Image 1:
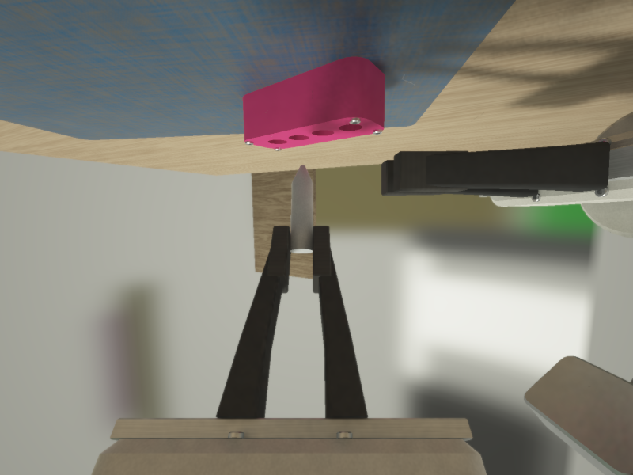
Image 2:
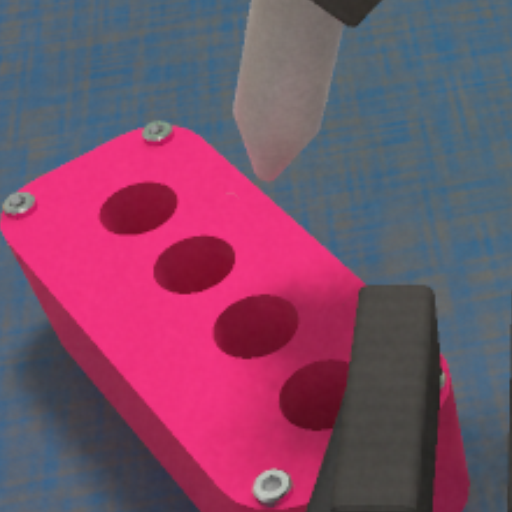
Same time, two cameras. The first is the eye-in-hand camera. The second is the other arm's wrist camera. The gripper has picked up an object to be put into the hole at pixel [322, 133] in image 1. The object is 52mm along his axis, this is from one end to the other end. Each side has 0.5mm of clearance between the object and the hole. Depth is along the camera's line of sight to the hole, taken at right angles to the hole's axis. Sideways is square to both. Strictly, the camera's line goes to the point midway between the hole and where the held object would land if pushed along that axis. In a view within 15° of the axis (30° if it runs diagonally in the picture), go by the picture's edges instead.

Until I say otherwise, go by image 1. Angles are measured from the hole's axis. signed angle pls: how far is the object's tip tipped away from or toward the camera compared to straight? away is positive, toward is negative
+21°

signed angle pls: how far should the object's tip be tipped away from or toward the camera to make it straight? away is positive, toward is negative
-21°

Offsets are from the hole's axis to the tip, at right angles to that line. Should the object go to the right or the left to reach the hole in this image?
The right

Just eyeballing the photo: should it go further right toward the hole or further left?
It should go further right.

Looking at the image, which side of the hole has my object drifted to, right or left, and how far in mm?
Left, 12.4 mm

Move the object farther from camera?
Yes

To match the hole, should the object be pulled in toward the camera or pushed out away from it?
Pushed out
